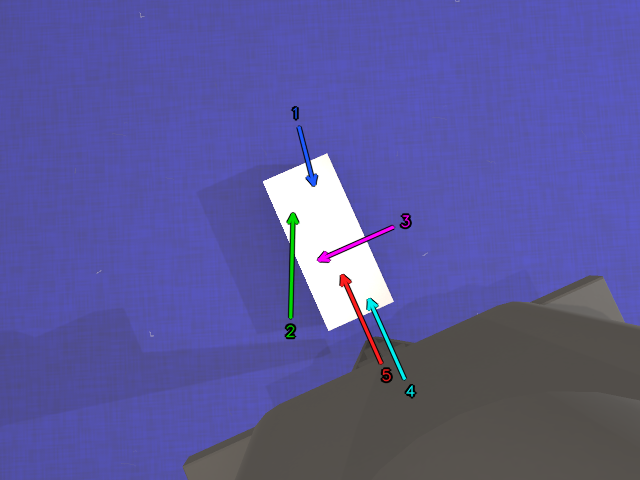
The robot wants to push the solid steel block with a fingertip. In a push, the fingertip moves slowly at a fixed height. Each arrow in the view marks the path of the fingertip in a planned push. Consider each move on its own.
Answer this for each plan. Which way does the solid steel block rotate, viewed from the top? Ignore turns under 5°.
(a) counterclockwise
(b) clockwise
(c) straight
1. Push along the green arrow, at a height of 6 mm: b
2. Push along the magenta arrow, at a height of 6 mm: b
